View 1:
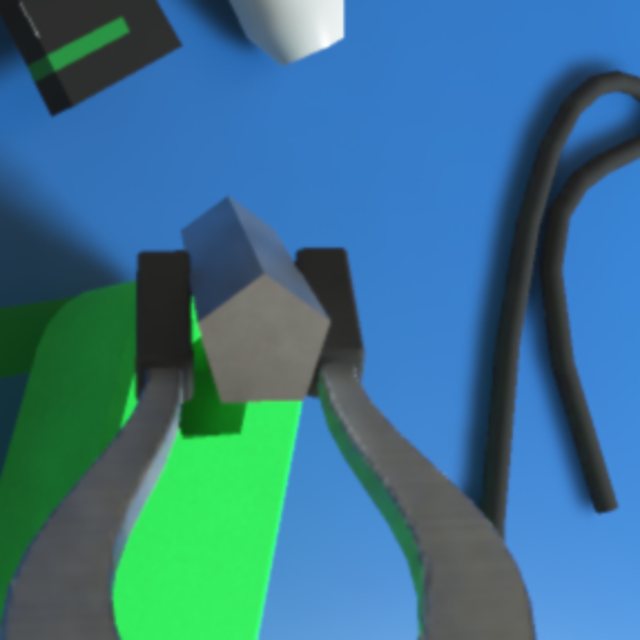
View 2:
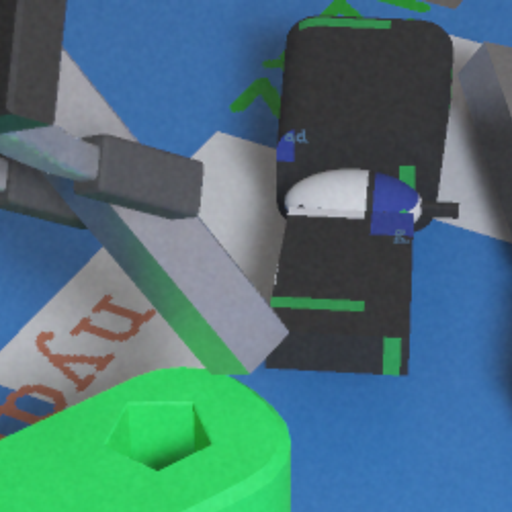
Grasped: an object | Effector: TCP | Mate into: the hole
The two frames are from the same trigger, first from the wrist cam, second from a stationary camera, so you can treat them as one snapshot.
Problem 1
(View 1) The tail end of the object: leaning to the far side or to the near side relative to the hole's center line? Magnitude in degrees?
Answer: 31° to the near side
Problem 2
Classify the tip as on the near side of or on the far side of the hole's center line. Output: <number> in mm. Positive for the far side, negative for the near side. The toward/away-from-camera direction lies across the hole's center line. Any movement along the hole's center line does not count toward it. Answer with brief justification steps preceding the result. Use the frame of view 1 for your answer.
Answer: View 1: tip at (227, 245), hole at (209, 387)
View 2: tip at (249, 345), hole at (159, 432)
Let g be the gap along the axis, d the offset away from view 1's camera, and s the offset downward in view 1
s ≈ -18.1 mm
In view 1 it looks 3.7 mm out along the axis: 0.52 g + 0.85 d + 0.08 s = 3.7
In view 2 it looks 11.2 mm out along the axis: 0.75 g - 0.36 d - 0.55 s = 11.2
Solving: g = 3.5 mm, d = 3.9 mm
Answer: 3.9
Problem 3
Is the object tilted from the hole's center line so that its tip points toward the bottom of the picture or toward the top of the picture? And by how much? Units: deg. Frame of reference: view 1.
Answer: 13° up
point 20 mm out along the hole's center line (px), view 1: (294, 379)
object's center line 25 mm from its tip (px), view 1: (240, 280)
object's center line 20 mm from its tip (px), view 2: (166, 242)
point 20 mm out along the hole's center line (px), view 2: (152, 314)
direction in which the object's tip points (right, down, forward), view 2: [0.54, 0.64, 0.55]
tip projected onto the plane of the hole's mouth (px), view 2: (250, 364)
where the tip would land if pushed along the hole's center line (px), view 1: (214, 248)
